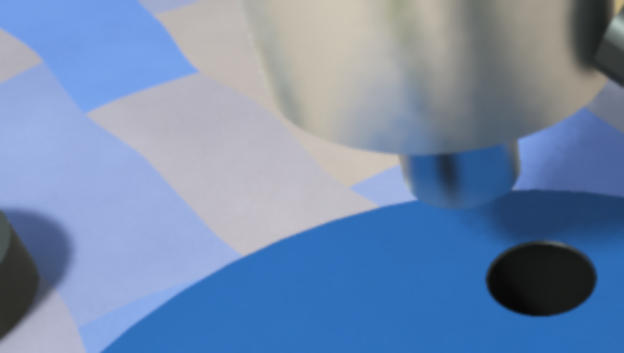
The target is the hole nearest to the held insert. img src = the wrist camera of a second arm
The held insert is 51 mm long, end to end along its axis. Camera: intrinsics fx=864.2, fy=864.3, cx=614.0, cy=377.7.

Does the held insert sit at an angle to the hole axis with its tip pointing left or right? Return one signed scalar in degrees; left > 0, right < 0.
-2
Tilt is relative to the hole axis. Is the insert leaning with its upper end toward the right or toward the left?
Its upper end is leaning toward the left.
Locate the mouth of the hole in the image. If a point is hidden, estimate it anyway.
(541, 277)
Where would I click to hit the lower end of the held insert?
(463, 175)
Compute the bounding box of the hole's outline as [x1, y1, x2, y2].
[488, 242, 594, 314]
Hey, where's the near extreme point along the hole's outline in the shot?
(546, 314)
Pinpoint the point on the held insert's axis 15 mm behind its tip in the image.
(449, 92)
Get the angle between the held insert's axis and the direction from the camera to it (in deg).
55
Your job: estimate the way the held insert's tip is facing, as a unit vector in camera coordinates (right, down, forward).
[0.01, 0.66, 0.75]
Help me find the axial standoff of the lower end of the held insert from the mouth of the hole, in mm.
23.9
